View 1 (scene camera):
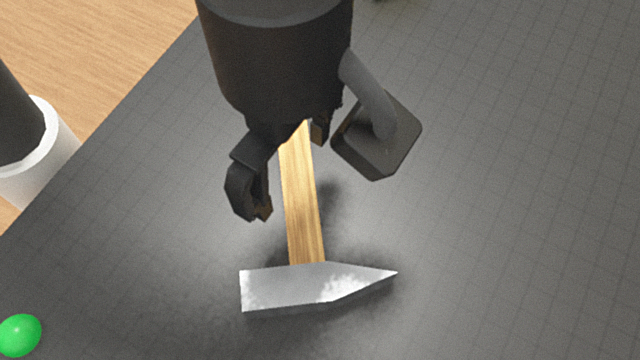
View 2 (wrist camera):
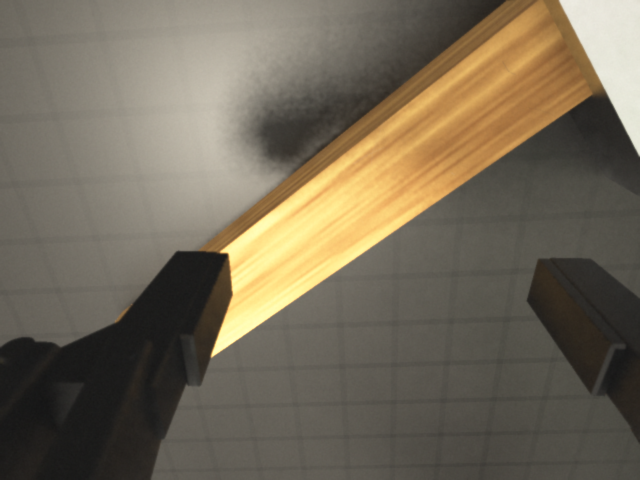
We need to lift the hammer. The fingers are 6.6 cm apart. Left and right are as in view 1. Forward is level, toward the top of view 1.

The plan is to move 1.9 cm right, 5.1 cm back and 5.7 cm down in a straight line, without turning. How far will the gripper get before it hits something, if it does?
About 4.0 cm
